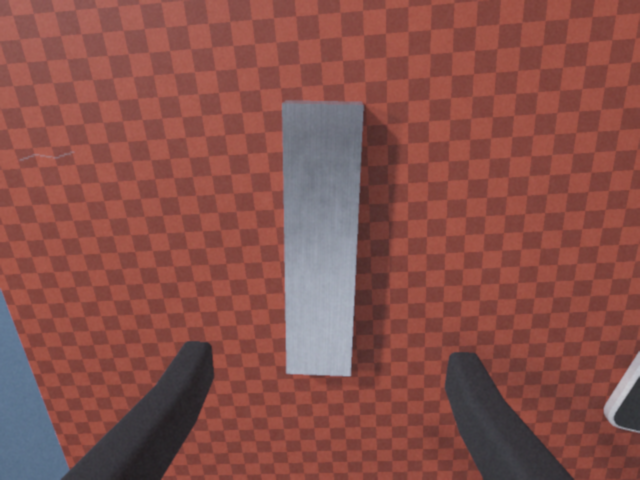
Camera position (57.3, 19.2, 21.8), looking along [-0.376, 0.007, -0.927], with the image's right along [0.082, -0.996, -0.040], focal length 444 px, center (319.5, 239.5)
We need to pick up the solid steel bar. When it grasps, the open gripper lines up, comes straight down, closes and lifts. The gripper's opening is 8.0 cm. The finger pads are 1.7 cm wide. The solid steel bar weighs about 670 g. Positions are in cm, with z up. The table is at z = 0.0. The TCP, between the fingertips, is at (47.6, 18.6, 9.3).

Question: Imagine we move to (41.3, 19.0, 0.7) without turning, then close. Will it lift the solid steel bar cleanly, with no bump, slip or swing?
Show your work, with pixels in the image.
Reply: Open fingertips: (247, 355) and (385, 361)
Their height above the table: 0.7 cm
Way in: clear.
The fingers overlap it by 1.0 cm from their tips.
Width at the pads: 3.5 cm
Once gripped, the pads press on it head-on.
Weight: about 670 g
Center of mass: (320, 249), 6.9 cm horizontally from the middle of where it's gripped
That's more twist than the pads can resist.
Answer: No.

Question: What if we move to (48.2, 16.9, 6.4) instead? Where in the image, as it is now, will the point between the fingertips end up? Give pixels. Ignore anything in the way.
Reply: (375, 312)

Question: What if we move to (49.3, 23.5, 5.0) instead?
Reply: (217, 256)
